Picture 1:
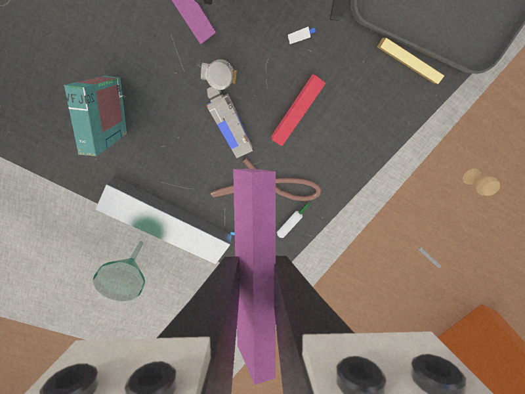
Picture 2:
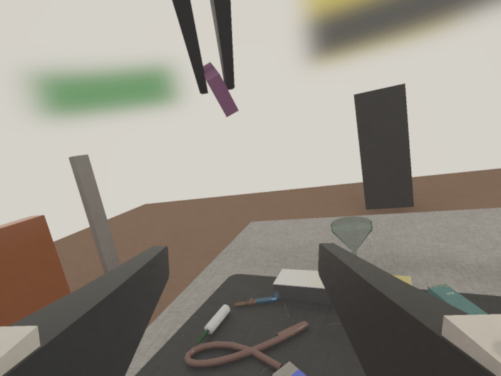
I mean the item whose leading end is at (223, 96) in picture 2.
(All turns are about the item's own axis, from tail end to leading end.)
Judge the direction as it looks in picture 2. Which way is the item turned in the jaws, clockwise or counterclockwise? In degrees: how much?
Counterclockwise, 20°
